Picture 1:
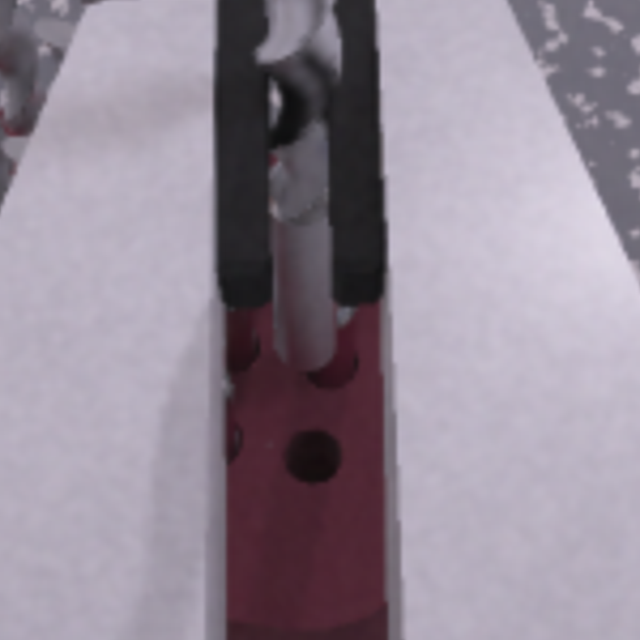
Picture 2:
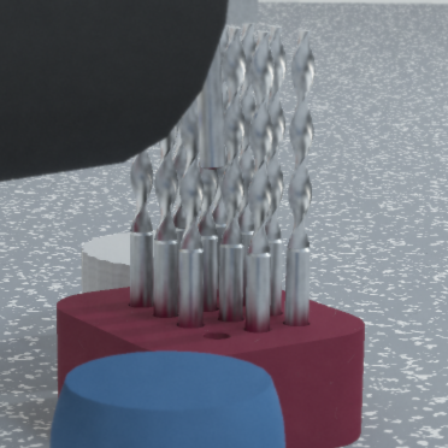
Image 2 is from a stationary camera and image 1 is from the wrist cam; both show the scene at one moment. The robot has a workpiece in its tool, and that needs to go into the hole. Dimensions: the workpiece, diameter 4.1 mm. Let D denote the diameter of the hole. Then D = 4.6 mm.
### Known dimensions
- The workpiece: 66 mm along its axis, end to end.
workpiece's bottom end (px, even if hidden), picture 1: [306, 343]
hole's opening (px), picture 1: [312, 455]
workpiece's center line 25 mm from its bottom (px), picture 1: [302, 217]
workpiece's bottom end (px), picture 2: [213, 167]
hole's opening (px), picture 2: [216, 335]
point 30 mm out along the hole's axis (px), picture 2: [219, 155]
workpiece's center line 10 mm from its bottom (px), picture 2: [210, 105]
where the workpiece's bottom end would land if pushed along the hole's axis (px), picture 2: [211, 336]
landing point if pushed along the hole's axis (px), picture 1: [309, 468]
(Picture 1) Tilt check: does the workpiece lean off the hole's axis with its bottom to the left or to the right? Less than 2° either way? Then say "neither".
neither
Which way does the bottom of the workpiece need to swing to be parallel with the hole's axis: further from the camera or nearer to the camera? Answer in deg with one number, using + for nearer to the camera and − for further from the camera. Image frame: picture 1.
5
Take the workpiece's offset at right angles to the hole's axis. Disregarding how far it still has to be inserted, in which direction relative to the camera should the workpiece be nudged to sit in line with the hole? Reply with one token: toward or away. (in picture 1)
away
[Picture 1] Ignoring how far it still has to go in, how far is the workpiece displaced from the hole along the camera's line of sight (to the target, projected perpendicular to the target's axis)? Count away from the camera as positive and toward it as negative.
-1 mm
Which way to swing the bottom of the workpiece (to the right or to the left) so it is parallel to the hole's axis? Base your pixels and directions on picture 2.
left
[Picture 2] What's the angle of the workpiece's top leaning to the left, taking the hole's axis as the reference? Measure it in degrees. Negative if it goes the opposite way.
3
